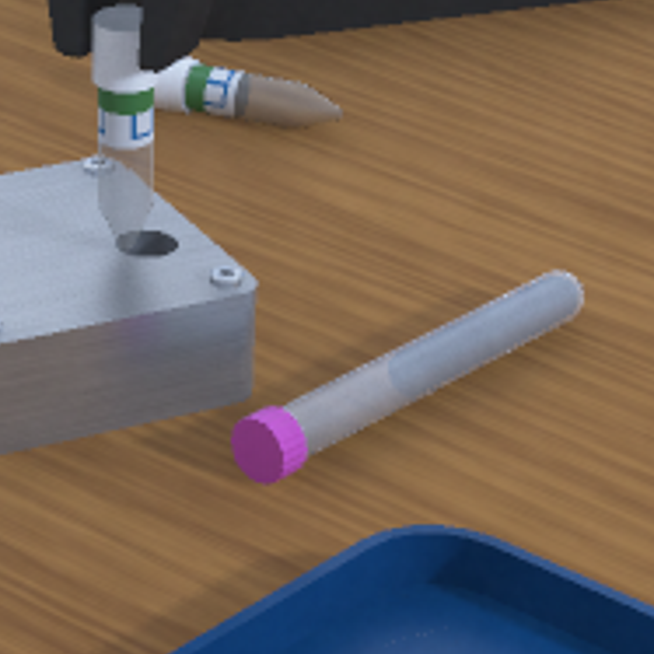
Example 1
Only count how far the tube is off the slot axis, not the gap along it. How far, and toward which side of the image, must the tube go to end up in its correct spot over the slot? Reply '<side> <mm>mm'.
right 3.8mm

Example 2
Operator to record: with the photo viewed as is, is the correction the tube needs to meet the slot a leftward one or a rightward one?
Rightward

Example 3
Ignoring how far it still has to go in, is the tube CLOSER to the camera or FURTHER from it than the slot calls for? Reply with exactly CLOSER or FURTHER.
CLOSER

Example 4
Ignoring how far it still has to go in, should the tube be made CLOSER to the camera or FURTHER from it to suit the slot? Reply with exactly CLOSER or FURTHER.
FURTHER
